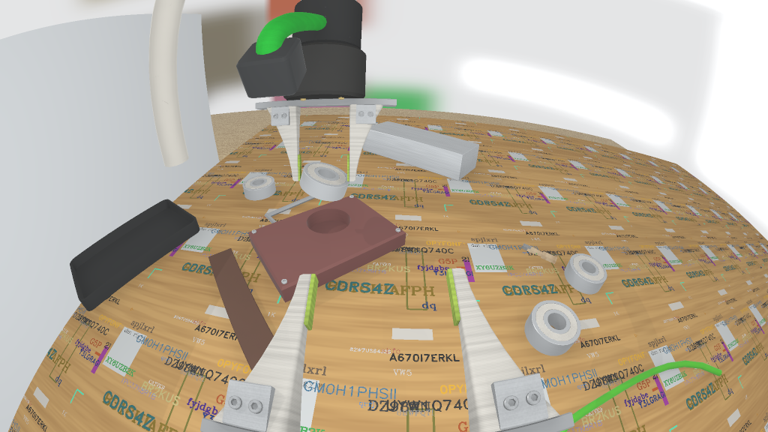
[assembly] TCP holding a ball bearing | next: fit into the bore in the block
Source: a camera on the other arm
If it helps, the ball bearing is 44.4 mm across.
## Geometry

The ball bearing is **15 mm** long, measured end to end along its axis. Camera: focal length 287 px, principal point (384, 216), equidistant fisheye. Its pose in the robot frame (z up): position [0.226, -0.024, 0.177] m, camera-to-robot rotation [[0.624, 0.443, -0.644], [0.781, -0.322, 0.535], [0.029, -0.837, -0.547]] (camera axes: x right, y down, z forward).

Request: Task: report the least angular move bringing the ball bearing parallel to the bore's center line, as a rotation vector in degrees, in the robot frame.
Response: [16, -12, 0]

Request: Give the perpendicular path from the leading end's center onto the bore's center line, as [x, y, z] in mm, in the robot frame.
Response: [2.8, 2.0, 0.0]

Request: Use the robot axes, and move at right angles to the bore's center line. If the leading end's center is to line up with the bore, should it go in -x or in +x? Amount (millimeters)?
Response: 3 mm +x

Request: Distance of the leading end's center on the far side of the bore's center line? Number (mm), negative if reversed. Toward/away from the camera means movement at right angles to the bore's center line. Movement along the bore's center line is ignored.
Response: 2

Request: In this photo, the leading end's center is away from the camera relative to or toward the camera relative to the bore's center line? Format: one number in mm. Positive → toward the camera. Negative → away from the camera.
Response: -2

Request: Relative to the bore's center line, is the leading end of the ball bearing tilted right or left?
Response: Left

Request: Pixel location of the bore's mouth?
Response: (328, 220)

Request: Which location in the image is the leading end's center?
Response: (322, 187)

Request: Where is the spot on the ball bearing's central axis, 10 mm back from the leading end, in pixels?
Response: (325, 178)

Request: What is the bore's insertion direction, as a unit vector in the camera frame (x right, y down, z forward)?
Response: [-0.03, 0.84, 0.55]

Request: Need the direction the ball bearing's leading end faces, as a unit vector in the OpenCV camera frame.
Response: [-0.37, 0.78, 0.50]

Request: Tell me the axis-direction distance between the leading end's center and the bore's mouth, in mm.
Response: 36

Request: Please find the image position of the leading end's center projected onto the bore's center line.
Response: (325, 188)

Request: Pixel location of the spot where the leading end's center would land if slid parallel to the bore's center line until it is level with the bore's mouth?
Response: (325, 219)

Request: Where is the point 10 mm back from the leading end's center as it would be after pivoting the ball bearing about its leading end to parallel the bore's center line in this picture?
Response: (321, 177)
